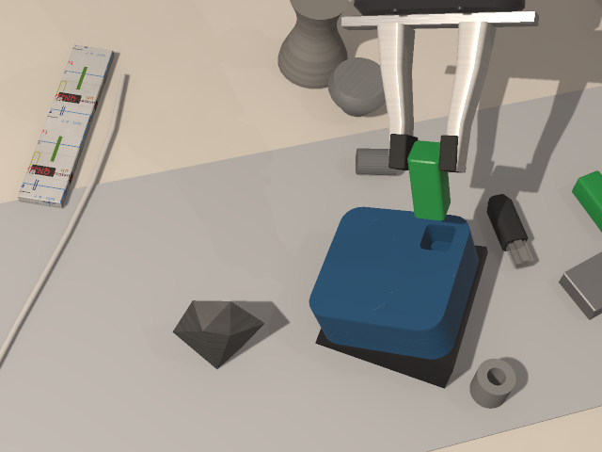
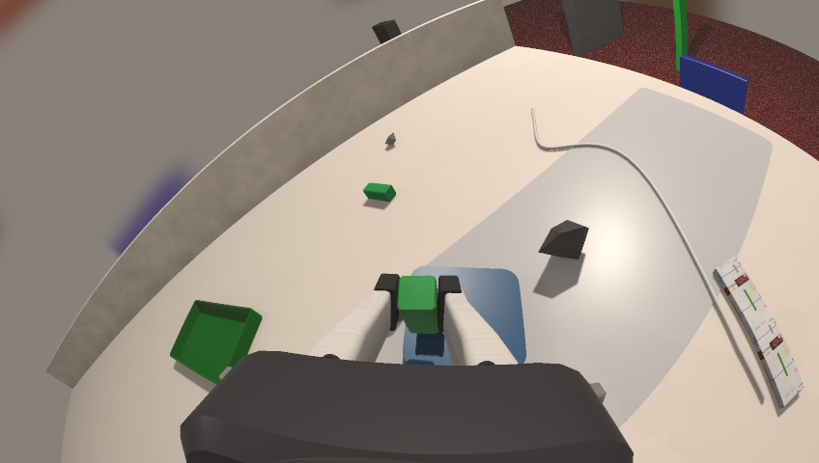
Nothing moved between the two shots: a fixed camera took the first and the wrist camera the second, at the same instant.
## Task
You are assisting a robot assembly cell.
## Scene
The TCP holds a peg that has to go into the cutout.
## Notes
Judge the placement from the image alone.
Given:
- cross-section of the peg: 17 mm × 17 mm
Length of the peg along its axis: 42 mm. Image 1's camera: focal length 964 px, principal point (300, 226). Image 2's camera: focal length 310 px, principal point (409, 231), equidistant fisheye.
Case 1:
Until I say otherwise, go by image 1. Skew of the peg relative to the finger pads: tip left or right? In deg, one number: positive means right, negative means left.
-5
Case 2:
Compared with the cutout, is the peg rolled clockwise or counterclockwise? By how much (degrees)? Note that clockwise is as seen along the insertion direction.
2 degrees counterclockwise
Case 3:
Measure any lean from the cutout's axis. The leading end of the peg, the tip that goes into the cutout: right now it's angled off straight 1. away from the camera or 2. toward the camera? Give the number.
2
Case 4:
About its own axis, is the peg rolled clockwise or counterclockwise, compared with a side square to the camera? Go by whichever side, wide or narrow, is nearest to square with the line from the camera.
clockwise
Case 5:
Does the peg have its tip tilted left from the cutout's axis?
yes
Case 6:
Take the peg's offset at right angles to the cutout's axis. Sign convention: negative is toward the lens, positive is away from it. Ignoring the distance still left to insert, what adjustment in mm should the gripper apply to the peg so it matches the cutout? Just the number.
5.1
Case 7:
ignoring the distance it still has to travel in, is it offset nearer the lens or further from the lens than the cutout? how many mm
nearer the lens, 5.1 mm
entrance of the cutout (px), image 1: (437, 237)
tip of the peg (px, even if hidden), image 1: (432, 209)
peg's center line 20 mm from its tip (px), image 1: (429, 182)
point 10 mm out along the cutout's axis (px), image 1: (434, 227)
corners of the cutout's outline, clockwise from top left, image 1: (427, 223), (457, 226), (449, 252), (418, 248)
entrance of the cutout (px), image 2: (430, 344)
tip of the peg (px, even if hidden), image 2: (424, 319)
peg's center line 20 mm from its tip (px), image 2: (421, 308)
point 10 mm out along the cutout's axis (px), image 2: (430, 338)
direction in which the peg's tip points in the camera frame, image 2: [0.12, 0.53, 0.84]
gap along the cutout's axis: 3.08 cm
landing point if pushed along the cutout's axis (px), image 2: (423, 339)
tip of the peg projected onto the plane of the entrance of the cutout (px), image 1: (443, 243)
